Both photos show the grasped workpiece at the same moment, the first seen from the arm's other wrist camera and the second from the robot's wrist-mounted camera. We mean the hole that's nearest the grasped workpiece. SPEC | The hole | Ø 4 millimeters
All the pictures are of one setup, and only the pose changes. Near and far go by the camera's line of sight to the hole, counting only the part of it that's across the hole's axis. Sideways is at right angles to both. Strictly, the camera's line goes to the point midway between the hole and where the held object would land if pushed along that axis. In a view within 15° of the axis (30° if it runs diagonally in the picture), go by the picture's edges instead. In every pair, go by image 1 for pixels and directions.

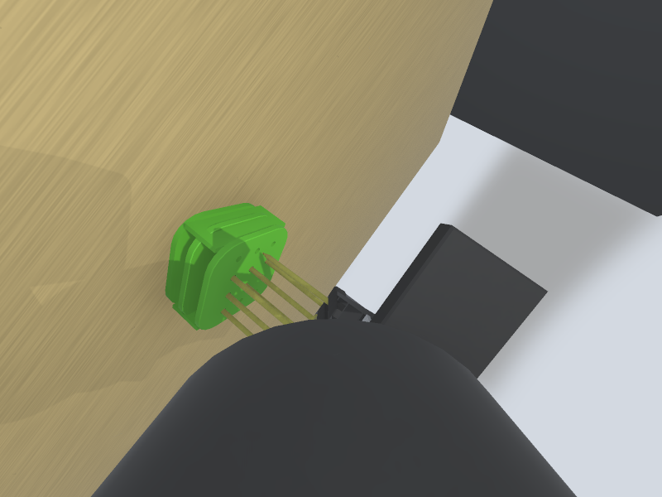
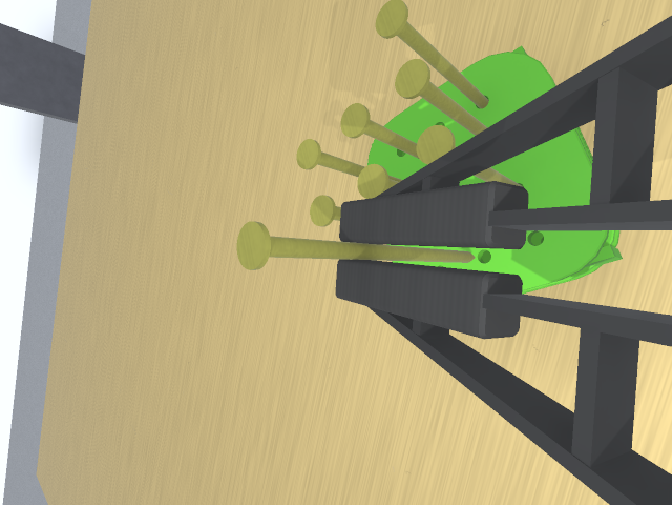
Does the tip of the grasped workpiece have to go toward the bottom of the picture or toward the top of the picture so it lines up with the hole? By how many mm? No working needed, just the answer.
Down, 1.0 mm
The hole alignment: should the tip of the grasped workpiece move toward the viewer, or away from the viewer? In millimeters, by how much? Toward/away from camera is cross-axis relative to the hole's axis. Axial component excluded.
Toward, 1.7 mm
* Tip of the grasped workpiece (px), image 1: [262, 252]
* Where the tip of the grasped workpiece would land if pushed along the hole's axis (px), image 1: [259, 250]
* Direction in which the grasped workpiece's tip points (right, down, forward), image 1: [-0.81, -0.56, 0.20]
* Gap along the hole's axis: 2.6 mm

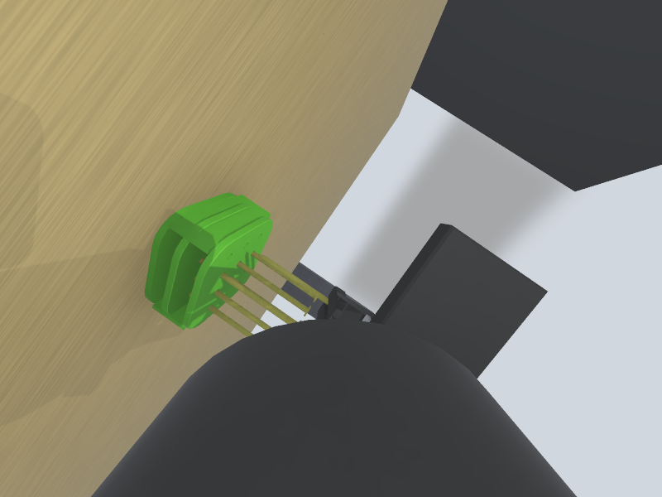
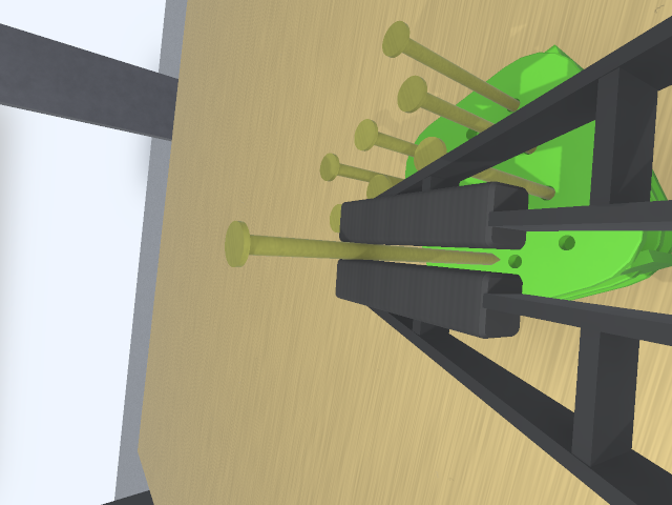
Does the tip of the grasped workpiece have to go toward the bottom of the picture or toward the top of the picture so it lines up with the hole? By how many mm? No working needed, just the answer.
Up, 0.1 mm
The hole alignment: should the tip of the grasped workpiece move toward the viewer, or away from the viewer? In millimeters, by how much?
Toward, 0.2 mm
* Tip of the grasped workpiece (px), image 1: [257, 253]
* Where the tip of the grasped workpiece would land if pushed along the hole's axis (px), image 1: [246, 245]
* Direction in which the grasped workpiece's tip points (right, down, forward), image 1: [-0.83, -0.55, 0.05]
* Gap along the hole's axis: 8.1 mm

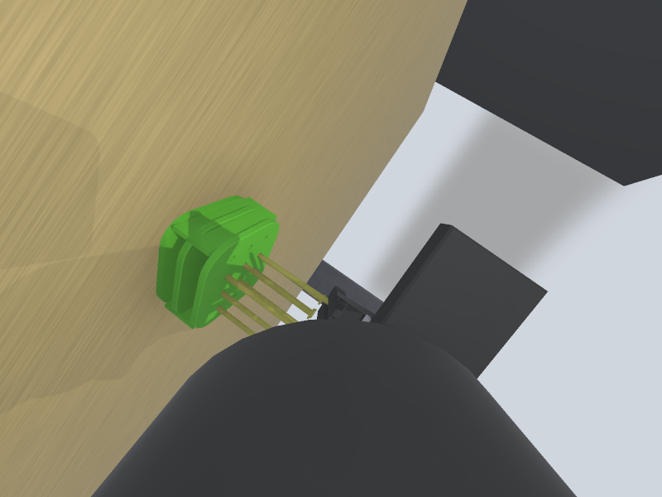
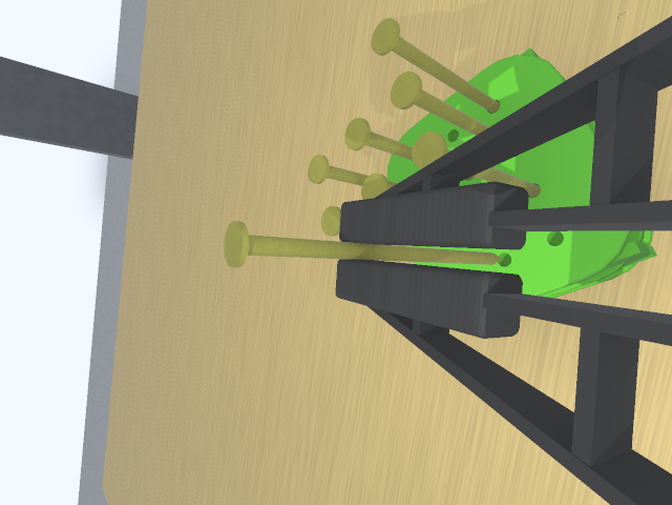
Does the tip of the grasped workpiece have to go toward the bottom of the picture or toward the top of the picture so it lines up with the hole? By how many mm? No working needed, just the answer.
Up, 0.6 mm
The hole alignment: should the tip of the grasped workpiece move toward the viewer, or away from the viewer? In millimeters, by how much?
Away, 1.8 mm
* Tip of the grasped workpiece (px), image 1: [257, 254]
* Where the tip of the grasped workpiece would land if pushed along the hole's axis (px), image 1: [248, 247]
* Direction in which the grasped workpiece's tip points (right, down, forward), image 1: [-0.83, -0.55, 0.04]
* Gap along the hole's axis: 6.2 mm

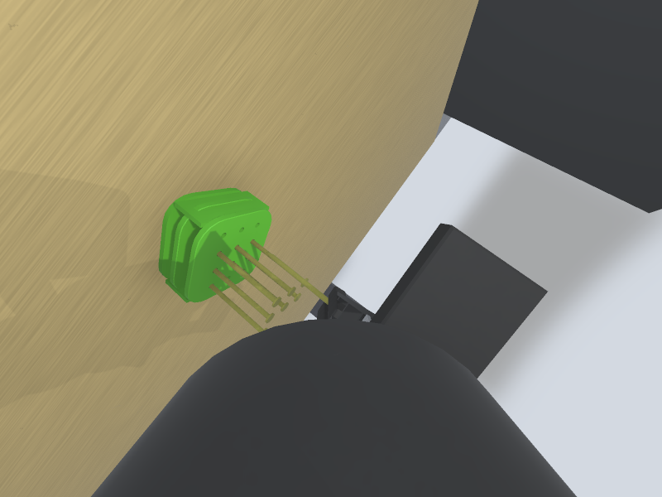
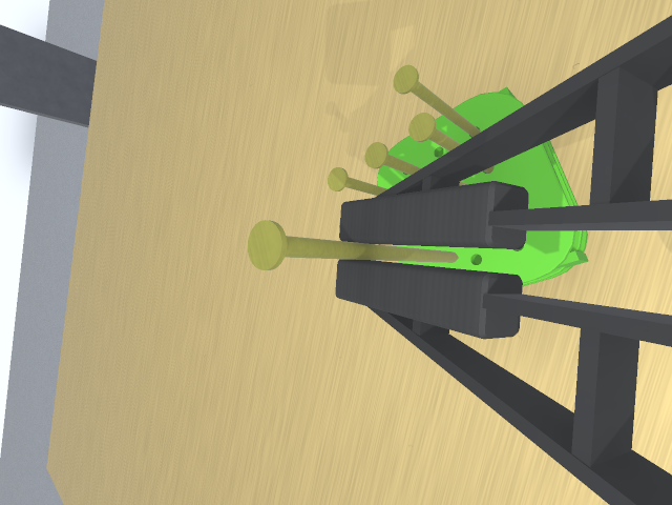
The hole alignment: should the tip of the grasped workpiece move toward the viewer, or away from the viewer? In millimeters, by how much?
Away, 3.4 mm
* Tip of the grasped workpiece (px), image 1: [266, 252]
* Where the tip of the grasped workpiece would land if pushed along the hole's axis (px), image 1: [238, 229]
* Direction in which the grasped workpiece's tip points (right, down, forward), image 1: [-0.77, -0.56, 0.30]
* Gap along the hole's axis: 25.4 mm

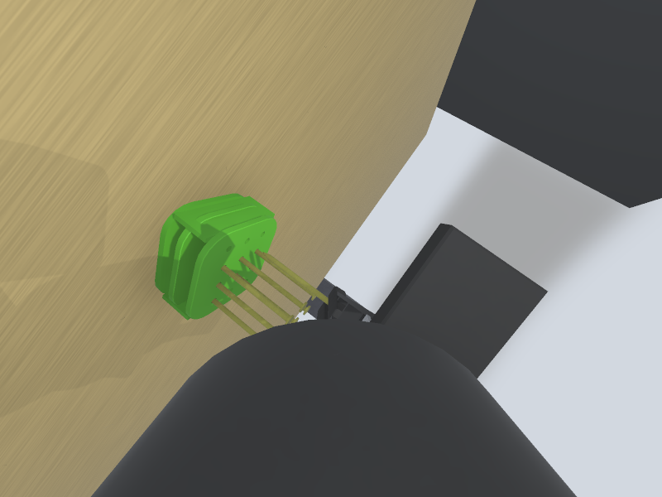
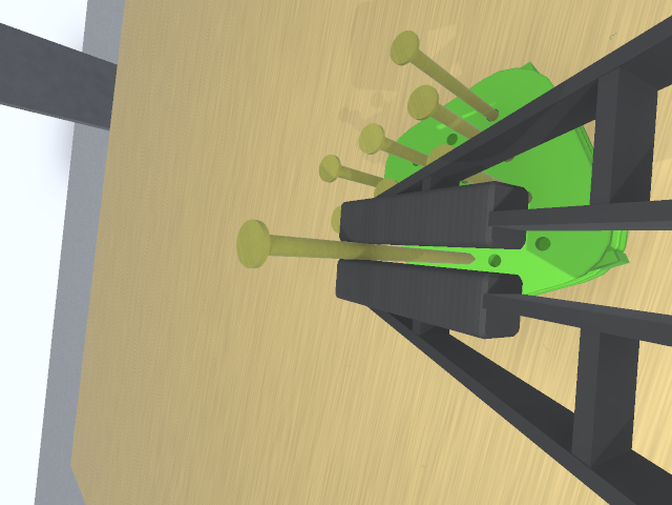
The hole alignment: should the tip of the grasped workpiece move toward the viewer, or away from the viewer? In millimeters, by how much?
Toward, 1.0 mm
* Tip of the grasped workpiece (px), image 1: [262, 252]
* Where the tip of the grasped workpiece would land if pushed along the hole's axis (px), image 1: [248, 241]
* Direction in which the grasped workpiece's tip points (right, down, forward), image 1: [-0.80, -0.56, 0.20]
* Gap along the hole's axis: 11.9 mm
